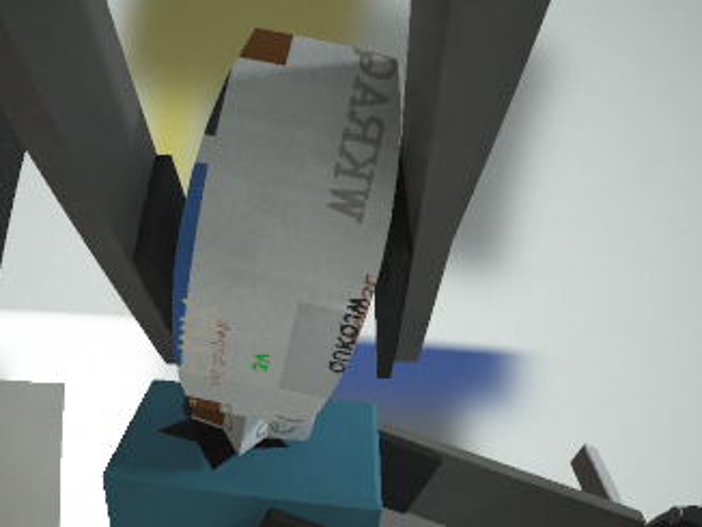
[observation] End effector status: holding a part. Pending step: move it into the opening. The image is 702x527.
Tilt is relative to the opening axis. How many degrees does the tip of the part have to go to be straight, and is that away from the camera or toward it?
2°, toward the camera
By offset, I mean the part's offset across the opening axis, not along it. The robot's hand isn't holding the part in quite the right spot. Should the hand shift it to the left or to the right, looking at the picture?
It should shift it to the left.
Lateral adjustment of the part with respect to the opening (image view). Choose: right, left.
Left
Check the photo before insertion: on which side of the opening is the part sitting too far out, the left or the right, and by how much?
The right, 4.0 mm
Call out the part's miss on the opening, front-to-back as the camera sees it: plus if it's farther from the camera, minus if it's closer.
+1.2 mm
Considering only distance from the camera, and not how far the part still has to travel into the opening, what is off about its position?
It is too far from the camera
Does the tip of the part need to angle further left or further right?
Further right
